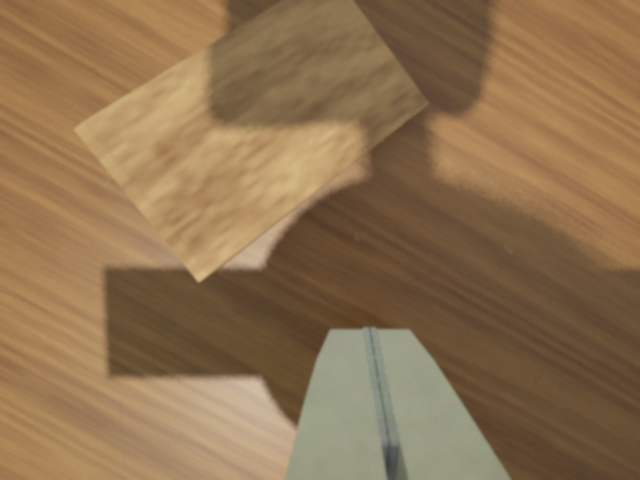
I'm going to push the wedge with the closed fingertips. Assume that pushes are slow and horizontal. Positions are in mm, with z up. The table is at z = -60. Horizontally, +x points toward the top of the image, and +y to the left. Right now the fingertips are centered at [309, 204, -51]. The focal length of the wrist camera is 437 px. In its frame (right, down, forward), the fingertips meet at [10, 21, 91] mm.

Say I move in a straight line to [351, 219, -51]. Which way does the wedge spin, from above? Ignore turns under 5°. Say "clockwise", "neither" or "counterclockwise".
counterclockwise

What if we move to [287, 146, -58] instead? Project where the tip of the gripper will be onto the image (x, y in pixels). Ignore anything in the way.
[616, 426]

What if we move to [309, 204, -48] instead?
[370, 346]

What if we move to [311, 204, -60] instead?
[364, 320]

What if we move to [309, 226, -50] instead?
[262, 344]

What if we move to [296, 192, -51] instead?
[425, 402]
